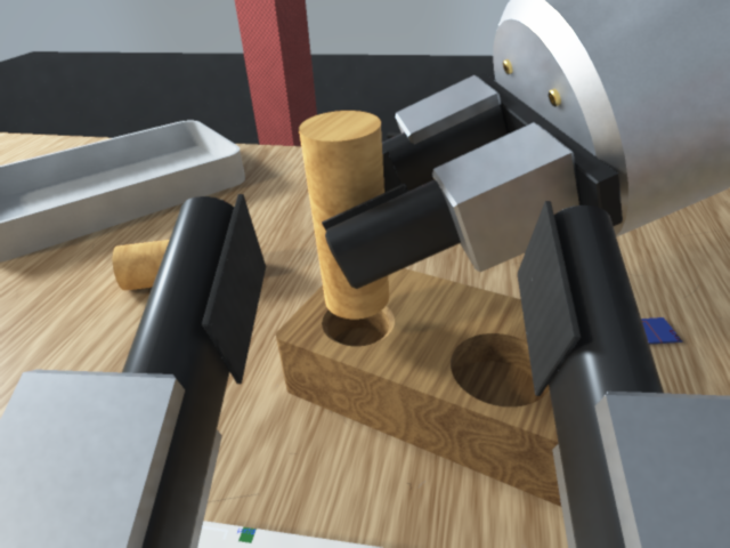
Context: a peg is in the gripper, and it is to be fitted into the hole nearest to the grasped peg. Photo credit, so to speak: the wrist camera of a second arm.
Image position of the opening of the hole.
[358, 320]
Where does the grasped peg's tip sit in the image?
[357, 297]
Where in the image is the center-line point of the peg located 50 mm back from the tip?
[345, 181]
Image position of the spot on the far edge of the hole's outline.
[356, 301]
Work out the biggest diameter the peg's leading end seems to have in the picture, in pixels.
64 px
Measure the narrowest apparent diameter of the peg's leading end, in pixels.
41 px
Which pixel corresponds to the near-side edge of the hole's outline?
[359, 342]
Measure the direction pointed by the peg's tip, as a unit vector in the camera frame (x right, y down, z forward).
[0.06, 0.79, 0.61]
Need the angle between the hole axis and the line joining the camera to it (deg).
49 degrees
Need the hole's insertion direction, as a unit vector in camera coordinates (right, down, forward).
[0.04, 0.80, 0.60]
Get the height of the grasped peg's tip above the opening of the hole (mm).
14.0 mm
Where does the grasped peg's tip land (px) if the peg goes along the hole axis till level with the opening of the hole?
[359, 324]
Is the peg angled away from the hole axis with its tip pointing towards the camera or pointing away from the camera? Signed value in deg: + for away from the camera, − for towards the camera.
1
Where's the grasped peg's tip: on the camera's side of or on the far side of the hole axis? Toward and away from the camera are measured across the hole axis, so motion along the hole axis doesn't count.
Camera's side
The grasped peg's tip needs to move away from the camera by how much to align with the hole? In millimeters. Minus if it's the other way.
2.0
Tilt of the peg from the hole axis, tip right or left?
Right
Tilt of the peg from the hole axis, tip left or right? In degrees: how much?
Right, 2 degrees
